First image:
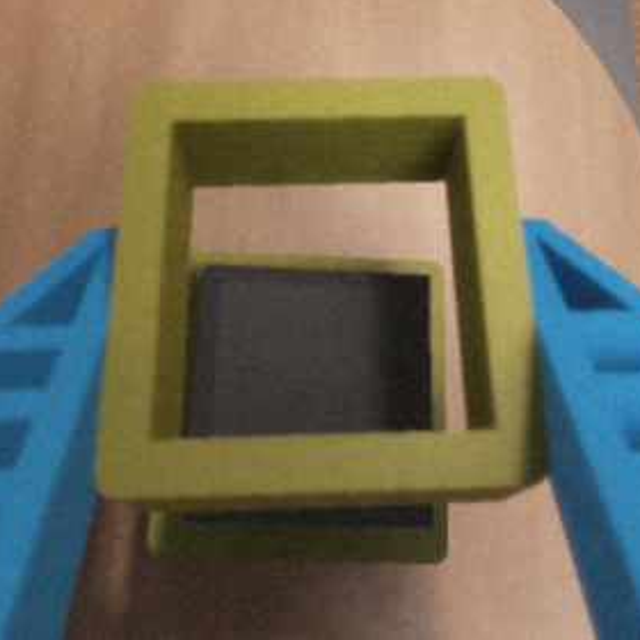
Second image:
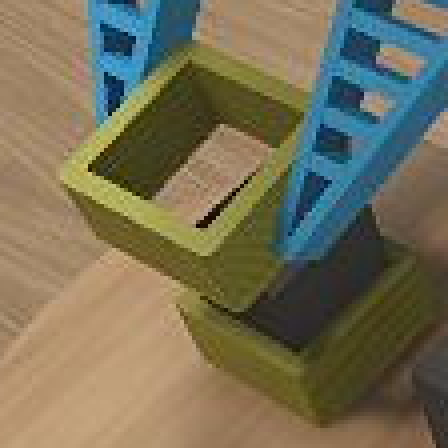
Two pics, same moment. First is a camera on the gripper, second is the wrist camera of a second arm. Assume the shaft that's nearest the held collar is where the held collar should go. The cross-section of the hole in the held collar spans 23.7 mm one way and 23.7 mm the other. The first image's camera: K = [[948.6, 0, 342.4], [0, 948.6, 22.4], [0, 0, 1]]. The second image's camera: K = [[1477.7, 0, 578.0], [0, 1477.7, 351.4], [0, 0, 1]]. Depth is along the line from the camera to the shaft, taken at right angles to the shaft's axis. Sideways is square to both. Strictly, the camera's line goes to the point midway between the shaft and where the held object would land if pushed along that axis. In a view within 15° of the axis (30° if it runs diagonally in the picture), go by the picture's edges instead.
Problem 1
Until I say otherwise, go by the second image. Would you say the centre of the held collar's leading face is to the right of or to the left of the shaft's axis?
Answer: left
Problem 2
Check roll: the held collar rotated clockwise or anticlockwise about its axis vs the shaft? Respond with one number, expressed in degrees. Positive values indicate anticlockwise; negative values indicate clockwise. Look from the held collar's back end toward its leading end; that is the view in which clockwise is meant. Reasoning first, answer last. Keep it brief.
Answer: Across its leading end, its midline runs from (165, 276) to (290, 134)
Matched to the shaft, that would run from (161, 273) to (294, 136)
So it's rolled about 3° anticlockwise
=> 3
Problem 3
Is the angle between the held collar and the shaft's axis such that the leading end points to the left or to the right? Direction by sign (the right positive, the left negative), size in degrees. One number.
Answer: 3
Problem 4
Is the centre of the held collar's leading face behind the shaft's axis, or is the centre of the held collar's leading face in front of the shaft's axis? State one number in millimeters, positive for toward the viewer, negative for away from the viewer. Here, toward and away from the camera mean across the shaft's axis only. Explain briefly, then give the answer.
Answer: Leading end at (229, 203), shaft at (269, 214)
Gap along the axis ≈ 7.8 mm
Pushed straight on, it lands at (244, 237)
Its miss has a component of 12.6 px toward the viewer
Scale that way ≈ 4.29 px/mm
Offset = 12.6 / 4.29 = 2.9 mm
=> 2.9
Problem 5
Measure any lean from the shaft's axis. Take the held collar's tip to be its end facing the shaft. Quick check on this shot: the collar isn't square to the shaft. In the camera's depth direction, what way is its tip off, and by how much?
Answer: Away from the camera, 7°
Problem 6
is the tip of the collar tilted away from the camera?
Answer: yes
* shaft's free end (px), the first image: (314, 388)
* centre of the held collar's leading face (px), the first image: (321, 312)
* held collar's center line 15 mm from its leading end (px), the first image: (321, 262)
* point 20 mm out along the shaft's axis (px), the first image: (331, 371)
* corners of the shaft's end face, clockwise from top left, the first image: (222, 281), (414, 290), (414, 504), (204, 498)
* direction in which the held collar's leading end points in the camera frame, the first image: [-0.01, 0.51, 0.86]
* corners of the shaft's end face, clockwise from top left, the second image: (189, 229), (269, 158), (350, 199), (270, 274)
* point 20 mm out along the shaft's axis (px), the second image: (231, 122)
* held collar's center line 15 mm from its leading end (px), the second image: (196, 142)
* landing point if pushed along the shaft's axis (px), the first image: (316, 323)
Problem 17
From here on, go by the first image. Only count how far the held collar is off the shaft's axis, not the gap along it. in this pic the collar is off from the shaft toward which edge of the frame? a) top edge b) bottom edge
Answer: a
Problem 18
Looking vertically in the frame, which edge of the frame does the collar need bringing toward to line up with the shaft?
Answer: The bottom edge
